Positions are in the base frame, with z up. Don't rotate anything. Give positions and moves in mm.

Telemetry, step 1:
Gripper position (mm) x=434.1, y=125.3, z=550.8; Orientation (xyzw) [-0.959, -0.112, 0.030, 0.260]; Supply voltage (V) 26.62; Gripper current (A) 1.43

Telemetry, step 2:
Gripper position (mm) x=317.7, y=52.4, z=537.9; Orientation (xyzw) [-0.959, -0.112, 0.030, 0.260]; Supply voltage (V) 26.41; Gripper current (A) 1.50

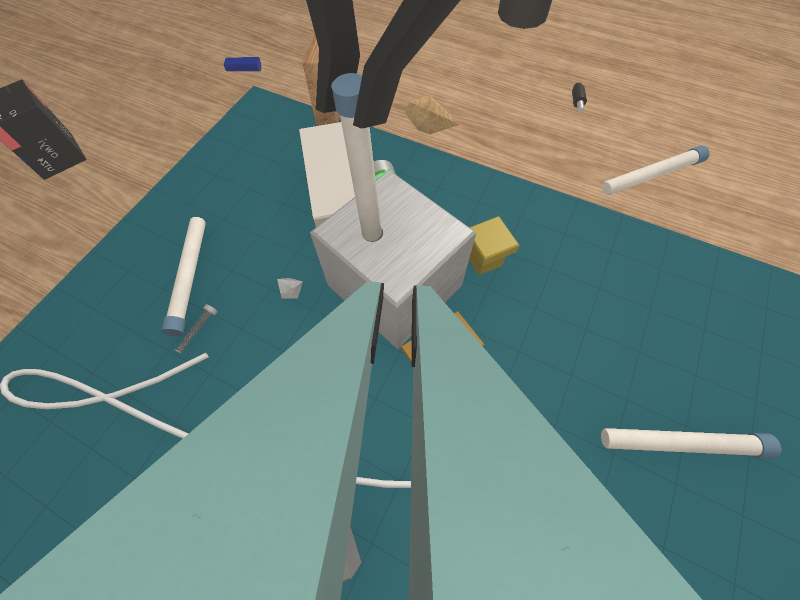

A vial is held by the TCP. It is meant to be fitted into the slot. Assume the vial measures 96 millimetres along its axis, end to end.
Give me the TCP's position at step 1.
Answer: x=434.1, y=125.3, z=550.8
